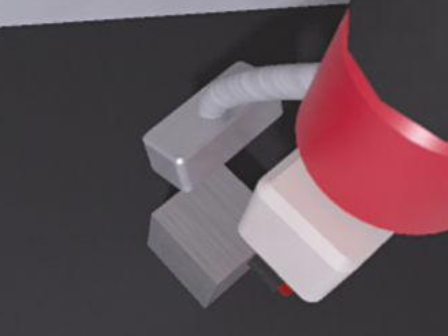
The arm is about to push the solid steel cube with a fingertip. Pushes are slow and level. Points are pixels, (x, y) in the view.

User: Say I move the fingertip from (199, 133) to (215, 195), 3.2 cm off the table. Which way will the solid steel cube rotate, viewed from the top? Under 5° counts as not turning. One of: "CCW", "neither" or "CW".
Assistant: CW
